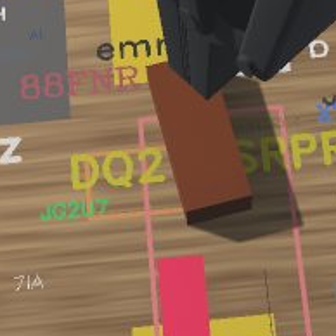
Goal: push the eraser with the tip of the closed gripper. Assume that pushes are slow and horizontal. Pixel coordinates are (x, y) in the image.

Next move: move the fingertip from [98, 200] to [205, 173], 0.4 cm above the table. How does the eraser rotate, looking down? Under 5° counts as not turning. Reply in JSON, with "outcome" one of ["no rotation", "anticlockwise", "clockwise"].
{"outcome": "anticlockwise"}
